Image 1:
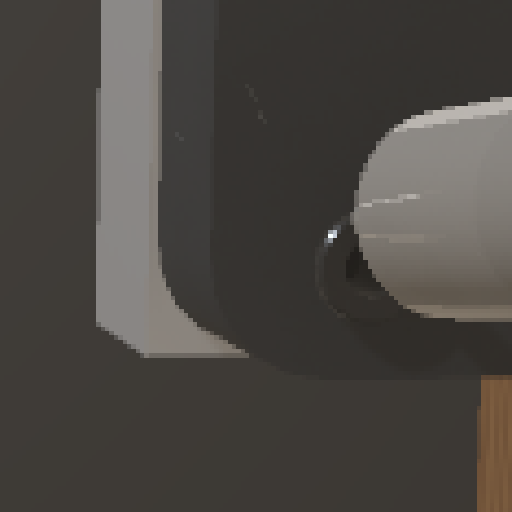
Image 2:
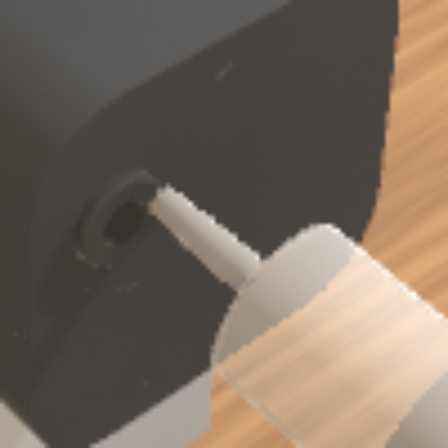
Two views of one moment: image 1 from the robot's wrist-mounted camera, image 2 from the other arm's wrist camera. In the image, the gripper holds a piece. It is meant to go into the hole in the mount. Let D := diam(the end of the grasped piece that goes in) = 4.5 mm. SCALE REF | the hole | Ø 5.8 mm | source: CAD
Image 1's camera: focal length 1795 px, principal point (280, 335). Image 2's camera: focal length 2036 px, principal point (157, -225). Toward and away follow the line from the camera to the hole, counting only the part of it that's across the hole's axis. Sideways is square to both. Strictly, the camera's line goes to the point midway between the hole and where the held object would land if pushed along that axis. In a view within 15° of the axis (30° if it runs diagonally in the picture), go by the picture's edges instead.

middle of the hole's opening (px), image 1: (373, 268)
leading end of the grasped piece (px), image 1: (368, 220)
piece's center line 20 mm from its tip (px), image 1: (467, 213)
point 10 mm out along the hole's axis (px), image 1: (405, 276)
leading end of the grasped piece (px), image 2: (160, 199)
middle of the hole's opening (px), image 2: (124, 223)
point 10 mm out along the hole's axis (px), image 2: (187, 277)
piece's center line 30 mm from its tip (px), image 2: (375, 385)
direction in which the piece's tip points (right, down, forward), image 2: [-0.71, -0.51, 0.49]
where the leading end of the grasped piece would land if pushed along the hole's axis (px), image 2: (158, 197)
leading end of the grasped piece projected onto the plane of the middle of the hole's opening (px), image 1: (367, 220)

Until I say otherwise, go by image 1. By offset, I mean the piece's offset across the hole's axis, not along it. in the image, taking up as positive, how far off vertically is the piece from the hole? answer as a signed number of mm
+5 mm

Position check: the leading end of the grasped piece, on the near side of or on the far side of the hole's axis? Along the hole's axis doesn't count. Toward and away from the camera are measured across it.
near side

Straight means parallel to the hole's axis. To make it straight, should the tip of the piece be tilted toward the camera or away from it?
The tip should be tilted 8° away from the camera.

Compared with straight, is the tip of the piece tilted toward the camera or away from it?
The tip is tilted 8° toward the camera.

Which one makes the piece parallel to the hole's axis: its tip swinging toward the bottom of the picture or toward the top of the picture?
up

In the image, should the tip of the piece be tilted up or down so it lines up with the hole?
up
